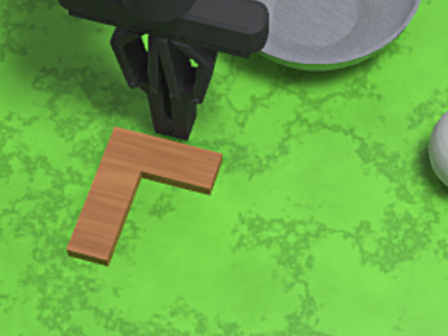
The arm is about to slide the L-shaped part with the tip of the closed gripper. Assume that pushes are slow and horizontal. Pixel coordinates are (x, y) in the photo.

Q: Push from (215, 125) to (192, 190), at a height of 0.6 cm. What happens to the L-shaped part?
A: It slides, and turns clockwise by about 25° (seen from above).
